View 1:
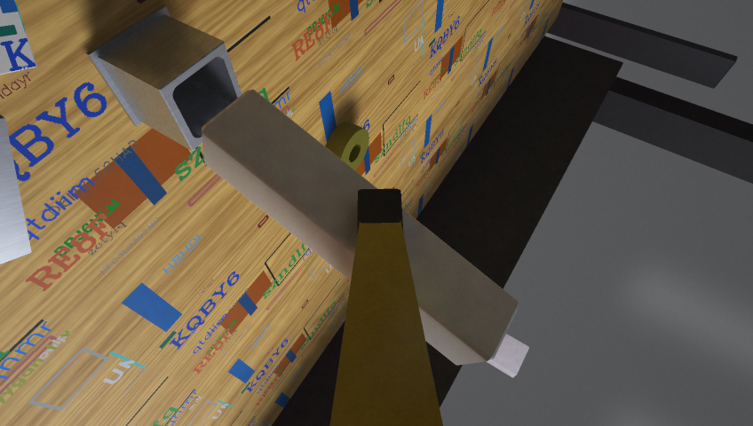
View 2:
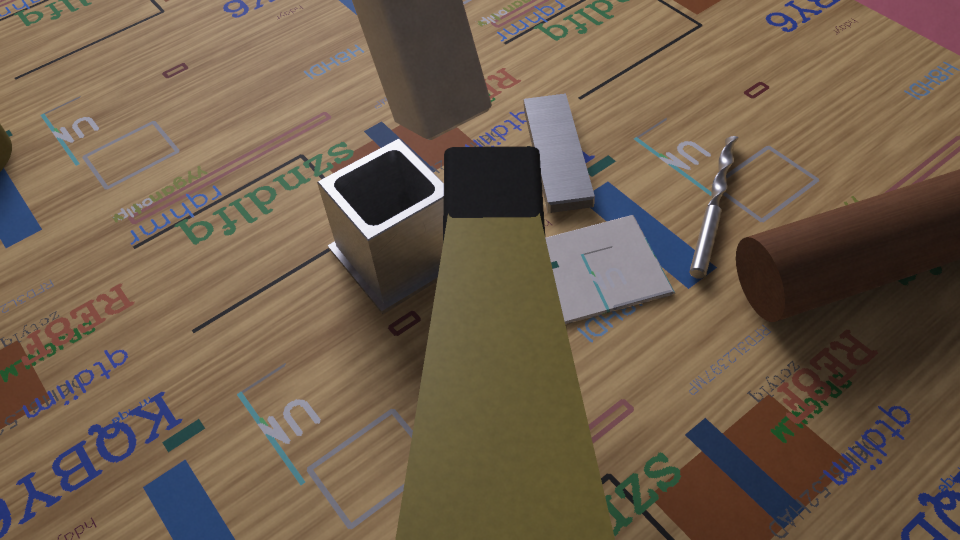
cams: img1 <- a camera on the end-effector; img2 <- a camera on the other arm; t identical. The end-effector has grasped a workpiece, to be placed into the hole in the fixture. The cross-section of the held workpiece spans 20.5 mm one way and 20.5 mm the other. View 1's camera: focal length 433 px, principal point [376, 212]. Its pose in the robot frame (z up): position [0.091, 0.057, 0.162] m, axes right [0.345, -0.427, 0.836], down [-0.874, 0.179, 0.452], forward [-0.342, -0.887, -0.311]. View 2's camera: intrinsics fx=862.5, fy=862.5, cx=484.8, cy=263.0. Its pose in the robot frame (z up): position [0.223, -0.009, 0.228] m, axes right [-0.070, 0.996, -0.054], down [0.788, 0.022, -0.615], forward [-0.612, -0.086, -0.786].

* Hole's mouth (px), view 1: [208, 98]
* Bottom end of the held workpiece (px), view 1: [225, 125]
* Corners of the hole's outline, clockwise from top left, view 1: [169, 91], [221, 52], [239, 104], [195, 141]
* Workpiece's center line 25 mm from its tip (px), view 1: [292, 179]
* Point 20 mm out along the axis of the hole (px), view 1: [250, 120]
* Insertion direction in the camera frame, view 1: [-0.84, -0.45, 0.31]
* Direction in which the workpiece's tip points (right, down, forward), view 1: [-0.78, -0.63, -0.01]
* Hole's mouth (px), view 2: [384, 186]
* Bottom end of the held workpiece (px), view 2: [443, 117]
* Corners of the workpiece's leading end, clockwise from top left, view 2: [399, 123], [455, 95], [489, 110], [430, 140]
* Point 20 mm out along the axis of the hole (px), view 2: [373, 136]
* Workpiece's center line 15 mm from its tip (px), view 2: [426, 64]
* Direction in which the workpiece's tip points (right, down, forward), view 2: [0.26, 0.80, 0.54]
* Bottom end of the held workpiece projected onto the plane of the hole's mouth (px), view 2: [452, 191]
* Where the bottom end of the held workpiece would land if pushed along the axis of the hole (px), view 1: [159, 89]
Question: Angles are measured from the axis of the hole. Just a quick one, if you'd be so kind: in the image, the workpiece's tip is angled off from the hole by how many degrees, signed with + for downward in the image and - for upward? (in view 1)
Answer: -11°
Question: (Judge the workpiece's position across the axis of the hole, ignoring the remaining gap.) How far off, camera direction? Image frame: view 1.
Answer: 19.8 mm too close to the camera.
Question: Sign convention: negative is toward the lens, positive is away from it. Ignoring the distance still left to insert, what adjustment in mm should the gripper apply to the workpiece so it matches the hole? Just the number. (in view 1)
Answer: 19.8
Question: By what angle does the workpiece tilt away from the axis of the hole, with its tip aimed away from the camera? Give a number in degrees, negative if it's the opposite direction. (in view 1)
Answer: -18
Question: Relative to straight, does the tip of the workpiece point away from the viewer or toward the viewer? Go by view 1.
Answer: toward
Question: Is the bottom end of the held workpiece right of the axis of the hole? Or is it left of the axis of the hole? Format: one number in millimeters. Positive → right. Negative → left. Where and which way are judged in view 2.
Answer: 19.4
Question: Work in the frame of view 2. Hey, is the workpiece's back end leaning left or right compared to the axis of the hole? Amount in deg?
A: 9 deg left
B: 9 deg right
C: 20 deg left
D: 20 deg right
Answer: A
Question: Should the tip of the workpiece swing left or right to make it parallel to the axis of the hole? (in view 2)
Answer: Left
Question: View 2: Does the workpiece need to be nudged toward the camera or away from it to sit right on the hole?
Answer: Away from it
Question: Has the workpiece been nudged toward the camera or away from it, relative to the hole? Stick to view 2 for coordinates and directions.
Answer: Toward it
